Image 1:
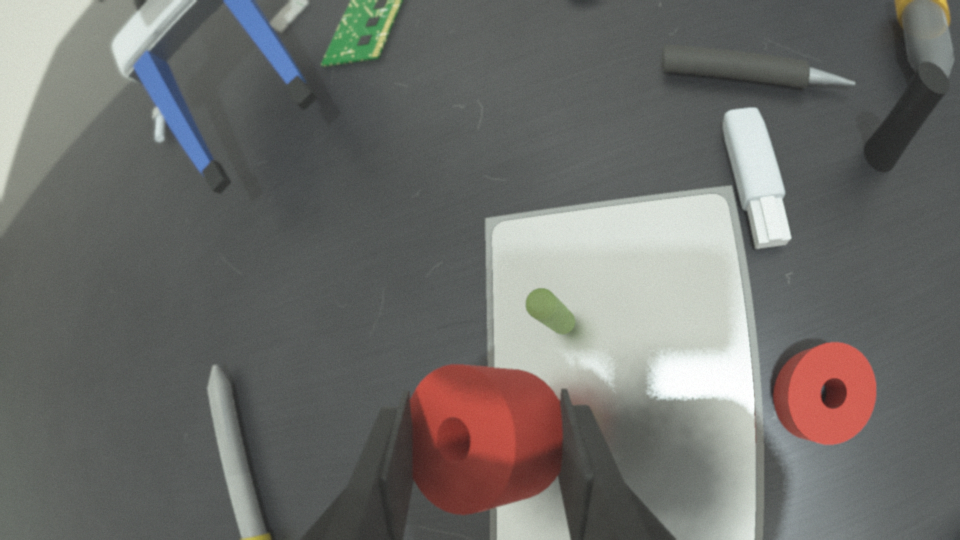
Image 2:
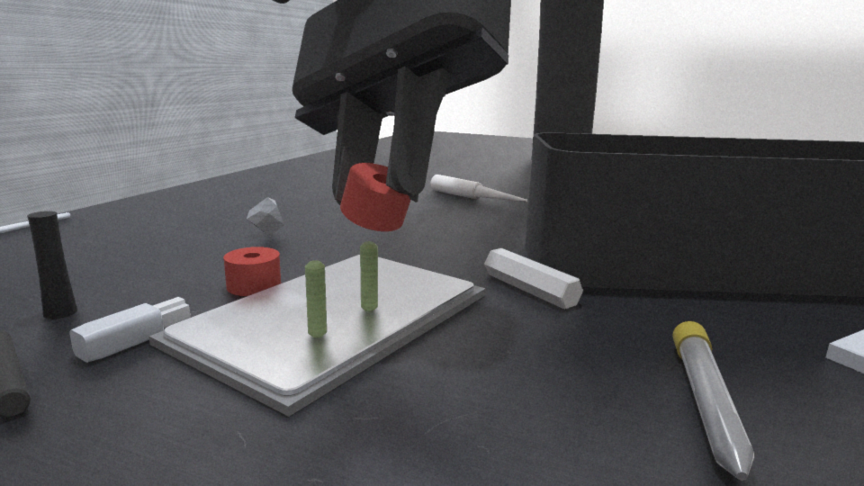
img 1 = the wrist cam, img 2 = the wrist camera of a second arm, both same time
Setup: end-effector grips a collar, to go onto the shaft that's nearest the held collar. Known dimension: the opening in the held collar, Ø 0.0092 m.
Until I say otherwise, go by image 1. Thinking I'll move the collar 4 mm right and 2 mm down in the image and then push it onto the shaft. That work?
Not yet. Tilt the collar's tail end 20.2° right, pivoting on its leading end. Then make that move, and push it straight on.
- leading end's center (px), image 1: [511, 434]
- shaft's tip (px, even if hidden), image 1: [543, 438]
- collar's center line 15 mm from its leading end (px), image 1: [466, 438]
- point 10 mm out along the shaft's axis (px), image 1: [533, 441]
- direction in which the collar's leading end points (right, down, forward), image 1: [0.65, 0.21, 0.73]
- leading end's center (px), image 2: [372, 214]
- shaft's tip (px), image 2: [368, 242]
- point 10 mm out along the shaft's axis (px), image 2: [368, 222]
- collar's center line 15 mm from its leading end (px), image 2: [380, 186]
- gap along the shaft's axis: 15 mm
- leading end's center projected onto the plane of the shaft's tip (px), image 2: [372, 245]
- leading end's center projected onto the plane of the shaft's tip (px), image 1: [528, 430]
